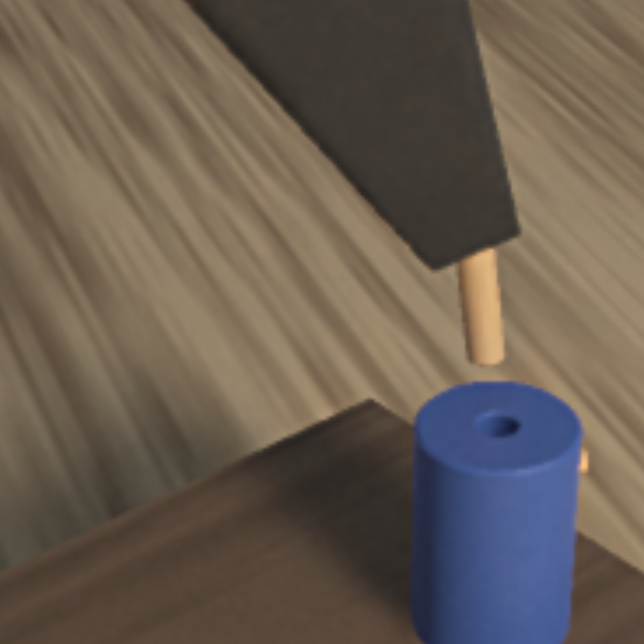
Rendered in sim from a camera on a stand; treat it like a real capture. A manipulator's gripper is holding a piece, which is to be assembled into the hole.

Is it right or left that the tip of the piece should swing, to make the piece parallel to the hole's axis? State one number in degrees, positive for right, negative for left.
-7

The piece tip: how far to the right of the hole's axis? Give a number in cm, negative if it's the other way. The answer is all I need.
-0.15

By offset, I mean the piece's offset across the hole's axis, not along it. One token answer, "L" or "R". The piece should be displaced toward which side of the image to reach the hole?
R

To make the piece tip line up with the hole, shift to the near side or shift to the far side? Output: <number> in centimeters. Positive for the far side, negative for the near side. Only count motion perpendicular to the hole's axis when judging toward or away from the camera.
-0.91
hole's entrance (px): (497, 424)
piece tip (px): (486, 358)
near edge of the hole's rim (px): (497, 435)
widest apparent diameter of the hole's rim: 41 px
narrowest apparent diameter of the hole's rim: 23 px
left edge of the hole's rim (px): (477, 423)
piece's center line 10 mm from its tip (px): (477, 280)
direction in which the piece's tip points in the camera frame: [0.13, 0.78, 0.61]
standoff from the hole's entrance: 0.23 cm
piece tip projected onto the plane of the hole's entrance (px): (485, 376)
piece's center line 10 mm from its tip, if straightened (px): (489, 277)
